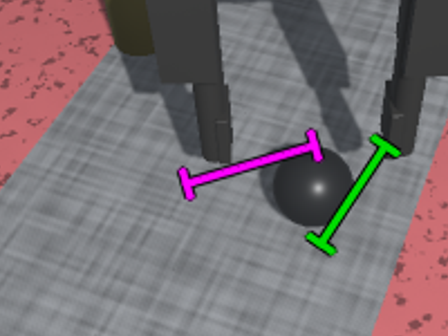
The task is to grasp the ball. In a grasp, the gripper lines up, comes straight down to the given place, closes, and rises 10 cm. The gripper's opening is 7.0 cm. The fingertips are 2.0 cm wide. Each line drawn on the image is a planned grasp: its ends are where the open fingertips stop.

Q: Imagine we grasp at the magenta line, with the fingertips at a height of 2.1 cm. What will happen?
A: A finger hits the ball on the way in.
